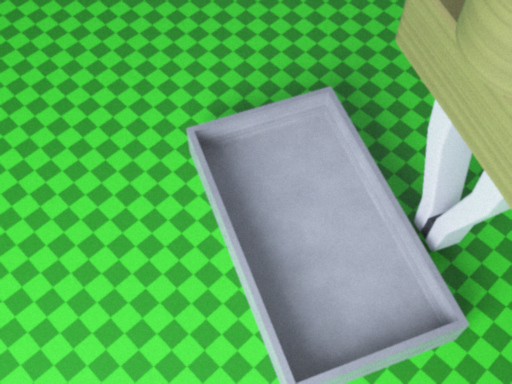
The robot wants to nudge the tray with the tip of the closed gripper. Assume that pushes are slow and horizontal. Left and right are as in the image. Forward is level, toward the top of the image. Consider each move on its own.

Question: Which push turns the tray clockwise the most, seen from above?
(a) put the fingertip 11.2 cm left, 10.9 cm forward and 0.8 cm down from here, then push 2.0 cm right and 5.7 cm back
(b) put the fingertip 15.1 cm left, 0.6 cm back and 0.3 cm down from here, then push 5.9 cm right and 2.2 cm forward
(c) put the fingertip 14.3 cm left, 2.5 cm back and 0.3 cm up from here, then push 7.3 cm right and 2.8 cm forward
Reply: (b)

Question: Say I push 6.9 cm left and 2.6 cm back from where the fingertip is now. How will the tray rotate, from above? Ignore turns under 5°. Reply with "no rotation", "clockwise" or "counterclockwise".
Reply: clockwise

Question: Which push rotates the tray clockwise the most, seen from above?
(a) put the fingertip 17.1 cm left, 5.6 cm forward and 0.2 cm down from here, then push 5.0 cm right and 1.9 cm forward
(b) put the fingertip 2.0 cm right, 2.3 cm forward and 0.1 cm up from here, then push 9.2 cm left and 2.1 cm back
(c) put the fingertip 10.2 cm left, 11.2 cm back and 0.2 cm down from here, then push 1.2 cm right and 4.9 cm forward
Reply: (a)

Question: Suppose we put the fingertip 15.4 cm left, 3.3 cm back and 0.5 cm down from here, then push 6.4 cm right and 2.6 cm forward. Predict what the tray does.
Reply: It slides along with almost no turn.

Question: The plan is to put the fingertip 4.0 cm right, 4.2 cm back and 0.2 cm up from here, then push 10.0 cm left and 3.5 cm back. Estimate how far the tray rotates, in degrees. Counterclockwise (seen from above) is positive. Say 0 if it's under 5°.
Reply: -32

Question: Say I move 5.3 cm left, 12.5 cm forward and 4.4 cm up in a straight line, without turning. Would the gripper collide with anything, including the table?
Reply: No.

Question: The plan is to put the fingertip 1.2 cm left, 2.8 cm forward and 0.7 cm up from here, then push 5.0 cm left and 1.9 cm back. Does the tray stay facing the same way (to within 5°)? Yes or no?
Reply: Yes

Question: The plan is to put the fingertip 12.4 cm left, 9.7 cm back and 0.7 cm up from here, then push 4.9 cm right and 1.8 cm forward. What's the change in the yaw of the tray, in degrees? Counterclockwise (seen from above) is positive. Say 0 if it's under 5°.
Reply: 14

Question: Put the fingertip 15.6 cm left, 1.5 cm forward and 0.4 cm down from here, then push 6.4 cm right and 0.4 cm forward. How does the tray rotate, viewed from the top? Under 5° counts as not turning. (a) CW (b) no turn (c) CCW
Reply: a

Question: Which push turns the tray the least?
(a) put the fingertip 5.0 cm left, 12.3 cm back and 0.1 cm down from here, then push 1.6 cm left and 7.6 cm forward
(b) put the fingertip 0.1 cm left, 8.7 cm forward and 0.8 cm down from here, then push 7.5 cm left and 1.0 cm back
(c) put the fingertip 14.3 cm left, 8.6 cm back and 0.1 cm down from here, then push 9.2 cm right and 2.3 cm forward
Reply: (a)
